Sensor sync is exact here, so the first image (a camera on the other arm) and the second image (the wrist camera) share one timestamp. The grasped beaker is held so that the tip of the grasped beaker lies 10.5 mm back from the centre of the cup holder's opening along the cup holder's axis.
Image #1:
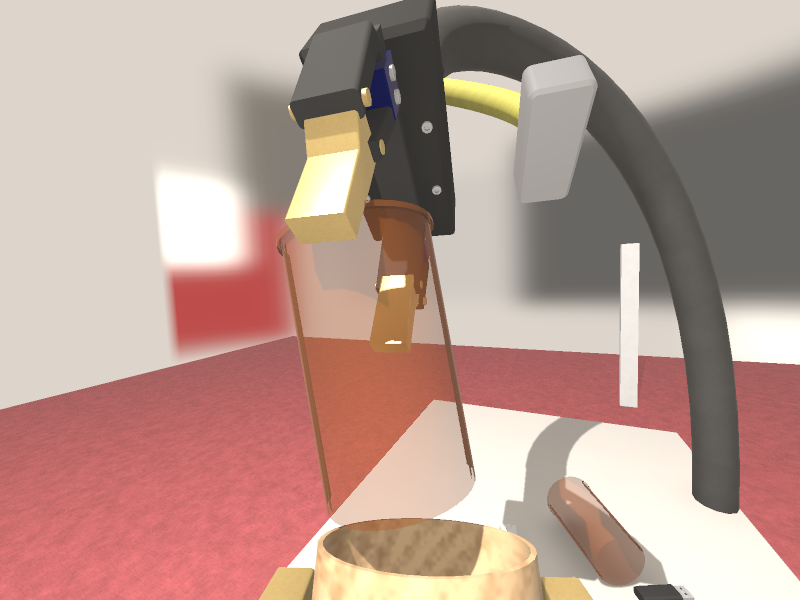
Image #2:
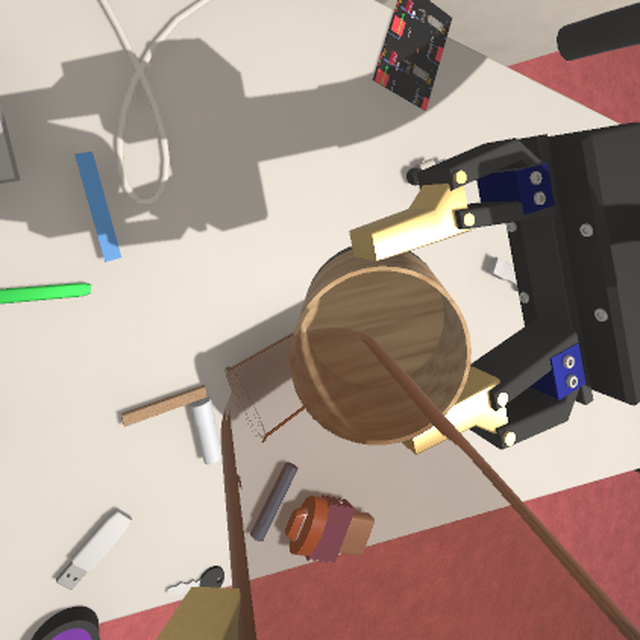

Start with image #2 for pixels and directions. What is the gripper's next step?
Tilt the grasped beaker's tail end 19 deg to the left and 8 deg nearer to the camera, pivoting on its tip. Shift the grasped beaker 19.2 mm to the right and 10.9 mm nearer to the camera. Then guide it straight in.
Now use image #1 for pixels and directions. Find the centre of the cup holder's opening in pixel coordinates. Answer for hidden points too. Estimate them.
(424, 539)
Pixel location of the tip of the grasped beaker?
(401, 485)
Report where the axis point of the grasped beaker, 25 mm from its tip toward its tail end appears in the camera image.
(388, 410)
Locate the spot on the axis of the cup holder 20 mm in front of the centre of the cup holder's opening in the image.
(423, 455)
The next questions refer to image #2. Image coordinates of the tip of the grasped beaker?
(316, 412)
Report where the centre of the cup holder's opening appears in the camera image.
(382, 356)
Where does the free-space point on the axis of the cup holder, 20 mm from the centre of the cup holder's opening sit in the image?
(387, 387)
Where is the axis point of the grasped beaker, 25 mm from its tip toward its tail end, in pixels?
(345, 477)
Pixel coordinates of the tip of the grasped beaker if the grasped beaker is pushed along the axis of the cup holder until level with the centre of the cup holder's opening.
(319, 394)
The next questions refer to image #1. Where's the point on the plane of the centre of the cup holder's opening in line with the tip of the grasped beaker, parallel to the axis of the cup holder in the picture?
(401, 521)
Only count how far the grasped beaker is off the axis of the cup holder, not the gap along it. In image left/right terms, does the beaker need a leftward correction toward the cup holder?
No
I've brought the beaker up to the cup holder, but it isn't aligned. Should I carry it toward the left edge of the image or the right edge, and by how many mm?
The right edge, 6.8 mm
